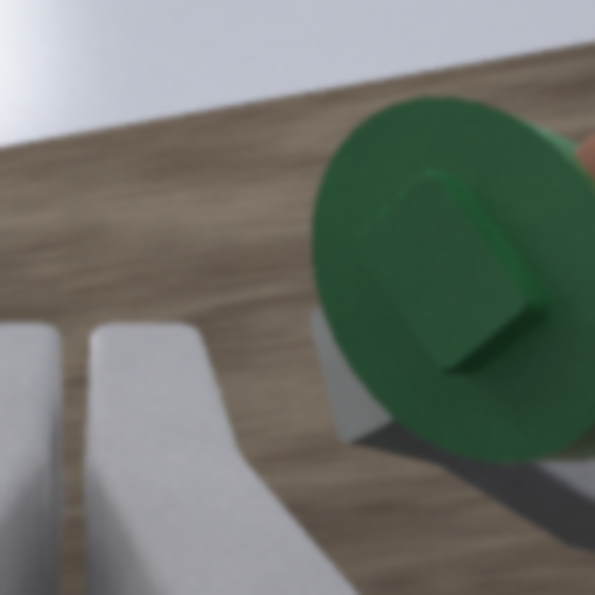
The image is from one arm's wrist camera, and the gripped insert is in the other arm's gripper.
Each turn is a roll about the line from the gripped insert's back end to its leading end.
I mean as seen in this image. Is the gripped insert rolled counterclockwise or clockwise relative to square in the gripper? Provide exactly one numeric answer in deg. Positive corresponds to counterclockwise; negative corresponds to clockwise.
14
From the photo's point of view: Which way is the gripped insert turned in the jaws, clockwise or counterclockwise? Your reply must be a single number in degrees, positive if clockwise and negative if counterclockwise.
-14
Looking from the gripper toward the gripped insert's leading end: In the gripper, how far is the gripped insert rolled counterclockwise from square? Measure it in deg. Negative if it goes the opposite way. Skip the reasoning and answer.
-14
